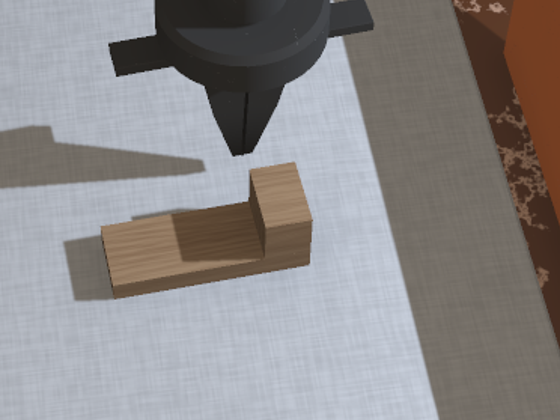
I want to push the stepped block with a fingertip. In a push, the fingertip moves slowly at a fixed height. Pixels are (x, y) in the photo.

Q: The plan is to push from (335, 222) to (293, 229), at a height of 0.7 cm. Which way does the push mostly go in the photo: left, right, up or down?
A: left

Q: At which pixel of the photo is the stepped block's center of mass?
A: (229, 234)

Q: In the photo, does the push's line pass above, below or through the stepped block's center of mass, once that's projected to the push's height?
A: Through it

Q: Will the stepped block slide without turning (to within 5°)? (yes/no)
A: yes
